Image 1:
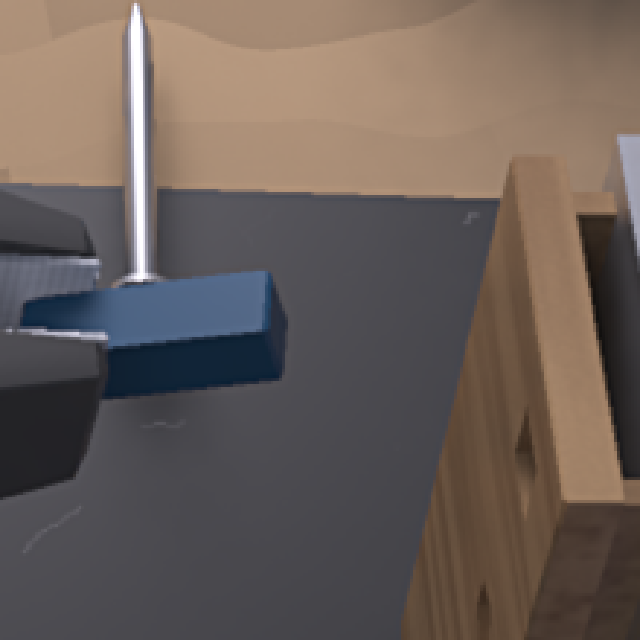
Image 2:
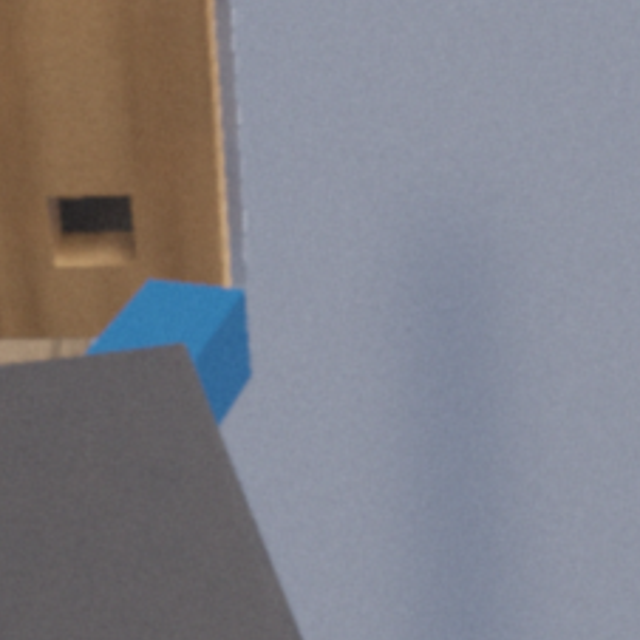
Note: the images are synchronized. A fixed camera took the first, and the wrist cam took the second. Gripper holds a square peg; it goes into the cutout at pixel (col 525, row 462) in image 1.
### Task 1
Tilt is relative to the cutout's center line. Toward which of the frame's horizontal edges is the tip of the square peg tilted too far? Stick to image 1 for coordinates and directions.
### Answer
Toward the top edge
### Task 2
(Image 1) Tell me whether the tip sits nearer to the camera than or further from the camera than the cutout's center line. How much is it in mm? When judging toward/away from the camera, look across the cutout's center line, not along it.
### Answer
Nearer, 5 mm
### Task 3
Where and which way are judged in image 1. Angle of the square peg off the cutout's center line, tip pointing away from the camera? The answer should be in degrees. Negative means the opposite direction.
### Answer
-19.5
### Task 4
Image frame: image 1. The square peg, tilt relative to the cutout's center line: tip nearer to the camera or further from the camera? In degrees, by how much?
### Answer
Nearer, 19.5 deg
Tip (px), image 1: (278, 324)
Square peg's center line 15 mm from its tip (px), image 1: (133, 341)
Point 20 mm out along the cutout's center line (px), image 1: (330, 462)
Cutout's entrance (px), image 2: (92, 231)
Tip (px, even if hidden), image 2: (202, 324)
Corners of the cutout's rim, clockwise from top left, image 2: (45, 197), (130, 194), (137, 264), (54, 266)
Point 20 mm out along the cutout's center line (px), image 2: (68, 358)
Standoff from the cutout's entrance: 26 mm
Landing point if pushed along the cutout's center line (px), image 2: (209, 156)
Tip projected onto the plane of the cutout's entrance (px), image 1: (534, 326)
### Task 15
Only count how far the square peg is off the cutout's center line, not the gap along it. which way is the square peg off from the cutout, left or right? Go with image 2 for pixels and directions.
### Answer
right
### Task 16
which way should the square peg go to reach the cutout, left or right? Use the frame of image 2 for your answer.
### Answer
left
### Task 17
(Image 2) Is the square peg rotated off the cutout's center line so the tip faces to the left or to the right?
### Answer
Right
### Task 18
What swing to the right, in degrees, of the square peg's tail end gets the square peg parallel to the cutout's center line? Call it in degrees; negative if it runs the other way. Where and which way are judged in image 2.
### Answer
20.2
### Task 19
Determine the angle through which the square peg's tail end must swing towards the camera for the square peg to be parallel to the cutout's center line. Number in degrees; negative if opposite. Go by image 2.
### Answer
-3.3
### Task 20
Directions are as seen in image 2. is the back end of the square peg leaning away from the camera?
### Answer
no
